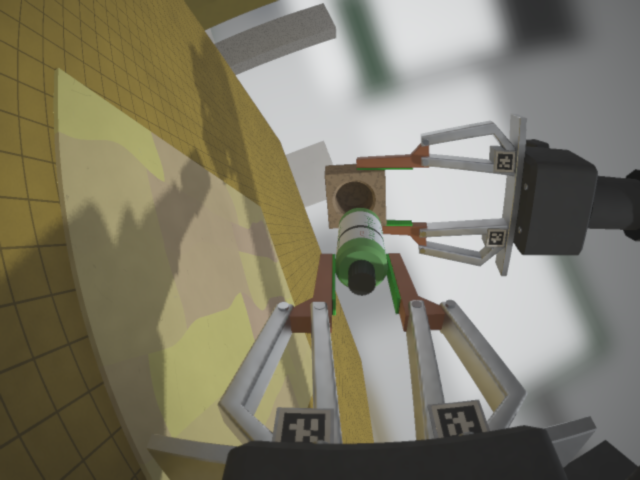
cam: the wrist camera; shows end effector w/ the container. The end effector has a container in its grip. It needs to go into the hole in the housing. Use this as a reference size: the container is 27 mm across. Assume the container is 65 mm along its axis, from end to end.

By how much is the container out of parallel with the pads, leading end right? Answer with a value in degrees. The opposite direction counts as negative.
+3
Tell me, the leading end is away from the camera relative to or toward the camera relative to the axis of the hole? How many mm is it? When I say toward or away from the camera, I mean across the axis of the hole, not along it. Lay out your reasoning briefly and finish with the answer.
Leading end at (359, 226), hole at (354, 200)
Gap along the axis ≈ 44.9 mm
Pushed straight in, it lands at (356, 201)
Its miss has a component of 1.3 px away from the camera
Scale that way ≈ 1.24 px/mm
Offset = 1.3 / 1.24 = 1.0 mm
Final answer: Away, 1.0 mm
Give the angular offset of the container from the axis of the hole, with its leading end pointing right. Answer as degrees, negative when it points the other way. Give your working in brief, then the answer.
Leading end at (359, 226)
50 mm back along its center line: (361, 268)
If it were straight, that would be at (365, 267)
The difference has a component of 4.3 px left
At about 1.96 px/mm, that's 4.3 / 1.96 = 2.2 mm
Its tail end leans asin(2.2 / 50) = 3° that way, so its leading end points right
Final answer: +3
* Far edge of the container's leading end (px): (362, 242)
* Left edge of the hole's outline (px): (335, 203)
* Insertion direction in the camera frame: [0.04, -0.45, 0.89]
